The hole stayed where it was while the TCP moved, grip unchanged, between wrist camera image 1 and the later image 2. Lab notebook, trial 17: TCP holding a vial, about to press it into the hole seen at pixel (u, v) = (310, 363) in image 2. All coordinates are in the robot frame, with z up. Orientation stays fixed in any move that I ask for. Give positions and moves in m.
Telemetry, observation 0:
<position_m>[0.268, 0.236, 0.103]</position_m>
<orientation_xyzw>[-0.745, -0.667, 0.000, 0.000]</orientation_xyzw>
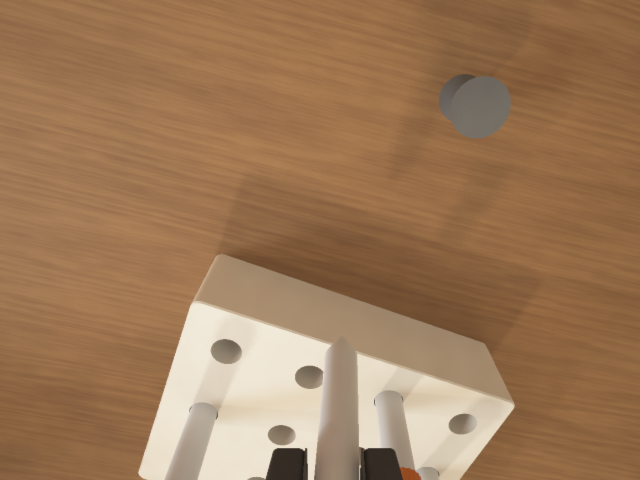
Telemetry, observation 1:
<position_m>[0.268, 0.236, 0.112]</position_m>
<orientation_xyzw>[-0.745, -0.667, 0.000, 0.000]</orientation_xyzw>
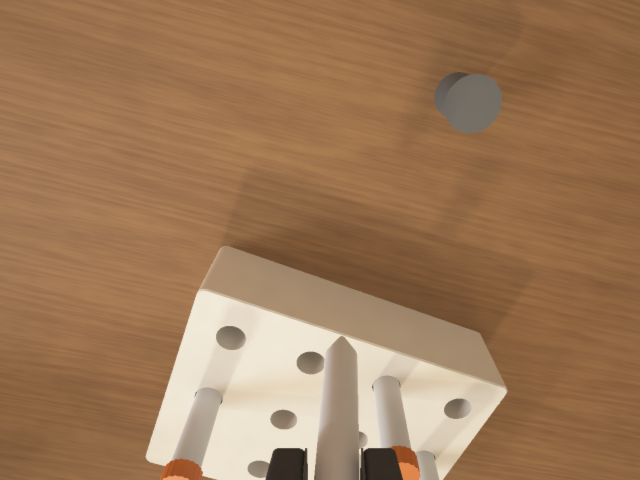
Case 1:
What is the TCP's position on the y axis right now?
0.236

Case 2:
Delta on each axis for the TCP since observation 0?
[0.000, 0.000, 0.009]
